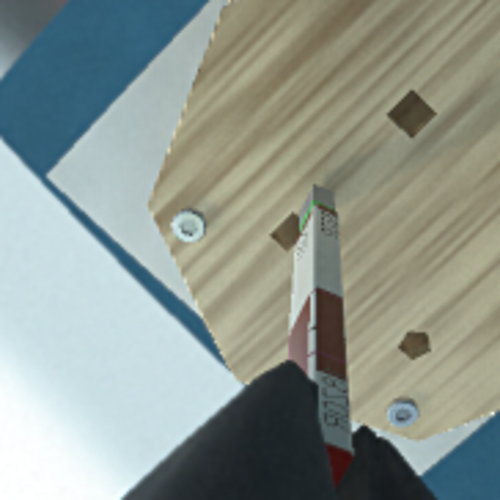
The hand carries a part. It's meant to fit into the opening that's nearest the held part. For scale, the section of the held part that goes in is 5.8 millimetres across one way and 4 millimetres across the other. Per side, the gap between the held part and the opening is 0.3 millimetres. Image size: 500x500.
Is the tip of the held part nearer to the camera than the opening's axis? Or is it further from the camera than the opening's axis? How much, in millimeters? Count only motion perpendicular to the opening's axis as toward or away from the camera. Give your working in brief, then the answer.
Tip at (317, 201), opening at (290, 231)
Gap along the axis ≈ 1.4 mm
Pushed straight in, it lands at (317, 199)
Its miss has a component of 33.6 px nearer to the camera
Scale that way ≈ 5.22 px/mm
Offset = 33.6 / 5.22 = 6.4 mm
Final answer: Nearer, 6.4 mm
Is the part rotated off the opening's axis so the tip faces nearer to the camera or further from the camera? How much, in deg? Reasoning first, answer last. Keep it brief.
If it were straight, the part would be seen about 18° from end-on
It's seen about 18° from end-on
Its back end leans 18 - 18 = 0°
Final answer: 0 degrees
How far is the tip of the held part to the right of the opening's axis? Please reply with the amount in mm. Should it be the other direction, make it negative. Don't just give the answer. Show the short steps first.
Tip at (317, 201), opening at (290, 231)
Gap along the axis ≈ 1.4 mm
Pushed straight in, it lands at (317, 199)
Its miss has a component of 25.6 px to the right
Scale that way ≈ 5.53 px/mm
Offset = 25.6 / 5.53 = 4.6 mm
Final answer: +4.6
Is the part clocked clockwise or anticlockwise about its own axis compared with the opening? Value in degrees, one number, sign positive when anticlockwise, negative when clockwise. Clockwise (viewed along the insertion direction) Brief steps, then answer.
Across its tip, its midline runs from (307, 197) to (327, 205)
Matched to the opening, that would run from (309, 194) to (324, 208)
So it's rolled about 20° anticlockwise
Final answer: +20
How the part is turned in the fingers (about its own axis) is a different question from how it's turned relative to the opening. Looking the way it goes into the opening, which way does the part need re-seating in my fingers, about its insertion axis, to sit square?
Clockwise
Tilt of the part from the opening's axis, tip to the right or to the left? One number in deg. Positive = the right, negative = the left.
0
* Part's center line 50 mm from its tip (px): (316, 323)
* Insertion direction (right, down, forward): [-0.01, -0.21, 0.98]
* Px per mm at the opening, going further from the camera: 5.2
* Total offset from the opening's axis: 7.9 mm
